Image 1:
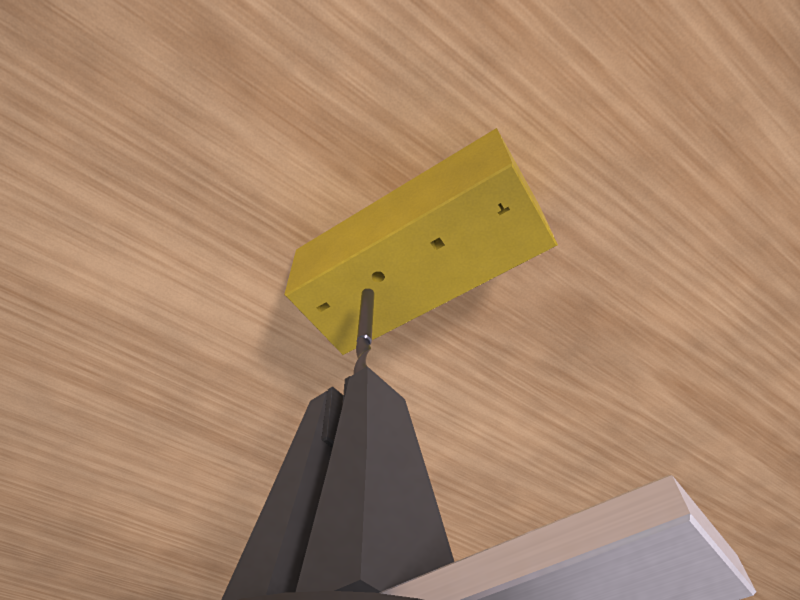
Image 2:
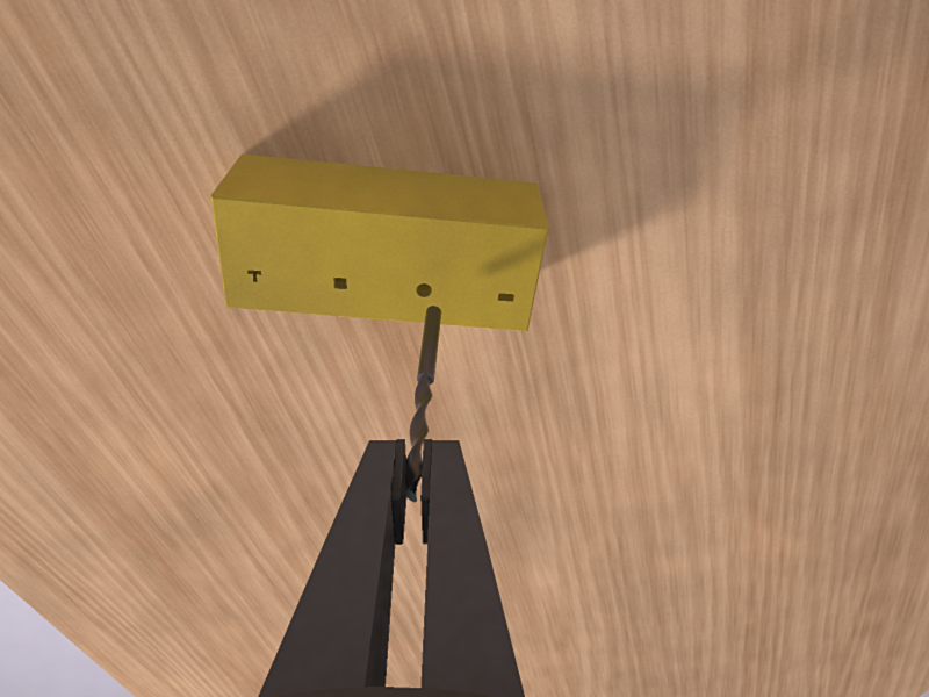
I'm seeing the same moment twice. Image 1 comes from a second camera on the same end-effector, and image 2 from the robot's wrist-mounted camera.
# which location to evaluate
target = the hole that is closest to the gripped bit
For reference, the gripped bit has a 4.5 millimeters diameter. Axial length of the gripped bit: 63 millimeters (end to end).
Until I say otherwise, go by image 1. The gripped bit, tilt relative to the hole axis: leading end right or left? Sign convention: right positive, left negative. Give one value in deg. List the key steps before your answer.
Leading end at (368, 293)
30 mm back along its center line: (363, 345)
If it were straight, that would be at (364, 353)
The difference has a component of 1.2 px left
At about 3.43 px/mm, that's 1.2 / 3.43 = 0.3 mm
Its rear end leans asin(0.3 / 30) = 1° that way, so its leading end points right
Answer: 1
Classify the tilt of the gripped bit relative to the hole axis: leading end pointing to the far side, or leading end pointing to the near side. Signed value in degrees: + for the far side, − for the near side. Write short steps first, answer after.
Leading end at (368, 293)
30 mm back along its center line: (363, 345)
If it were straight, that would be at (364, 353)
The difference has a component of 7.0 px to the near side
At about 2.56 px/mm, that's 7.0 / 2.56 = 2.7 mm
Its rear end leans asin(2.7 / 30) = 5° that way, so its leading end points to the far side
Answer: 5
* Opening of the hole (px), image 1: (378, 276)
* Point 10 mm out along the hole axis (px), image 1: (377, 293)
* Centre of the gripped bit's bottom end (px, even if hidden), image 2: (433, 311)
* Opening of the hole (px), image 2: (424, 290)
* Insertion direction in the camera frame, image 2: [-0.01, -0.60, 0.80]
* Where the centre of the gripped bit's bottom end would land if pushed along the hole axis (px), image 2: (434, 294)
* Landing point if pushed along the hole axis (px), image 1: (368, 278)
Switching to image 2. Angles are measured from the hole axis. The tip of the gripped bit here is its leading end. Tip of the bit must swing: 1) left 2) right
1
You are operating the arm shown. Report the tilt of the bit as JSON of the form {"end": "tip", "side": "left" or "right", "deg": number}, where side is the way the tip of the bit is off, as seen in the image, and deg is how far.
{"end": "tip", "side": "right", "deg": 3}
